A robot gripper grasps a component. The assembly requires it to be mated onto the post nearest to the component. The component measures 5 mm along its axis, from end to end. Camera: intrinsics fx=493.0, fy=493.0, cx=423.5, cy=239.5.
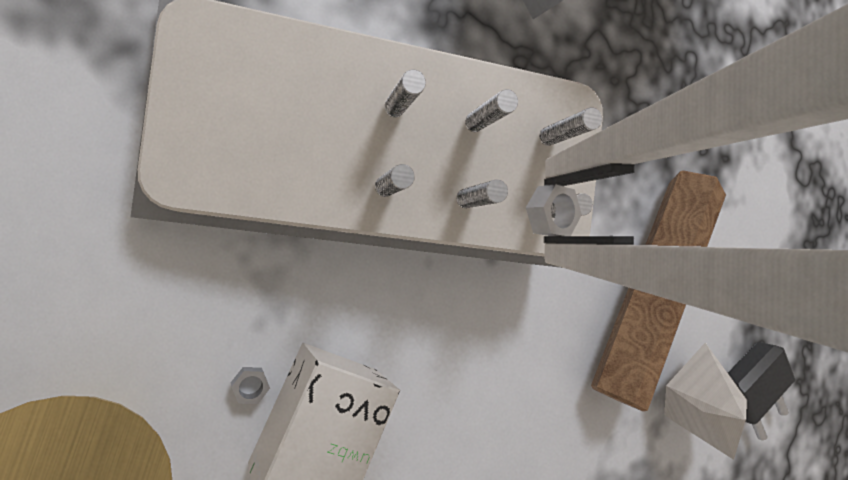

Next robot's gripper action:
Tilt the component's tail end 4° up in the image and 18° towards the camera, pivoting on its leading end. Shift the component 6.3 mm up in the image and 0.5 mm towards the camera. Then push it straight on.
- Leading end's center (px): (544, 211)
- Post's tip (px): (497, 191)
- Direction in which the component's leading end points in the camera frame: [-0.54, -0.02, 0.84]
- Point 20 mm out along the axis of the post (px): (536, 182)
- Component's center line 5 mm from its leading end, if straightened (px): (556, 210)
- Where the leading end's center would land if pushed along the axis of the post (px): (503, 215)
